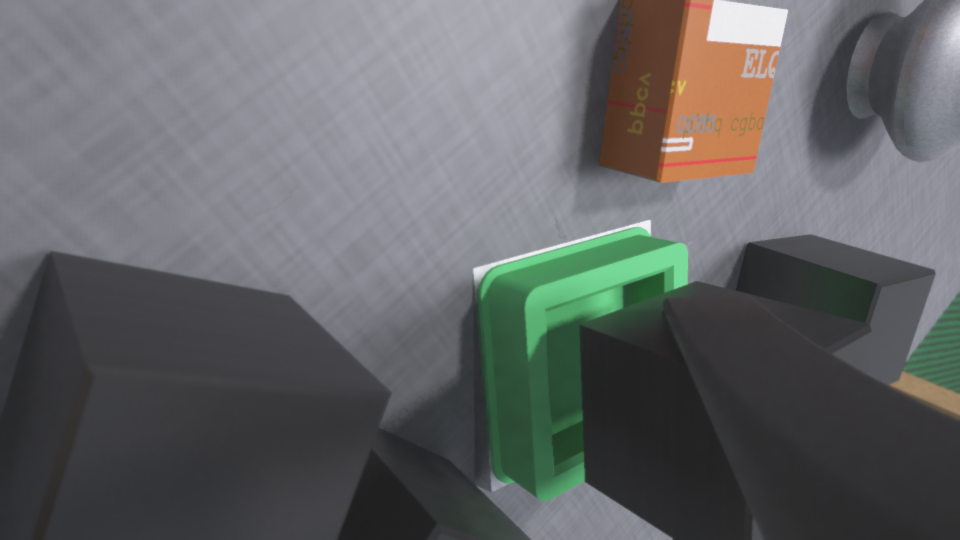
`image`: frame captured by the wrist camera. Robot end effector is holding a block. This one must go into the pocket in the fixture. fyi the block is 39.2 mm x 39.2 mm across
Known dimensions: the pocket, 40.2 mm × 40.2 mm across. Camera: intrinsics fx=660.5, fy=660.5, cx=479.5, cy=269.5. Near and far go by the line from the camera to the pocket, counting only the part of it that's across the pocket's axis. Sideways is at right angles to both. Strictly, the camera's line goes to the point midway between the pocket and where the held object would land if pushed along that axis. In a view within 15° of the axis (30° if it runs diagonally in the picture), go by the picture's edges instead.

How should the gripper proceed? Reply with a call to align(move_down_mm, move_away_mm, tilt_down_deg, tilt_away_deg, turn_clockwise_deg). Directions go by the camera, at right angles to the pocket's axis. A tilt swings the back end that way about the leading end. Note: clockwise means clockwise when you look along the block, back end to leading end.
align(0.2, 0.1, 0, 0, 0)
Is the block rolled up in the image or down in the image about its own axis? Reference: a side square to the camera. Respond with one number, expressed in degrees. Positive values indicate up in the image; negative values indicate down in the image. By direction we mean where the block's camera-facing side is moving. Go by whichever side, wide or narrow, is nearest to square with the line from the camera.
-33.8
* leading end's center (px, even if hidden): (639, 377)
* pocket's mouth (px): (615, 368)
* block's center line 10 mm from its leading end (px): (672, 391)
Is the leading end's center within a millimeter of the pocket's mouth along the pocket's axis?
no
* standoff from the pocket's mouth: 8 mm
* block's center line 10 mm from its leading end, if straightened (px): (672, 391)
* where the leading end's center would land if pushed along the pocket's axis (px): (615, 367)
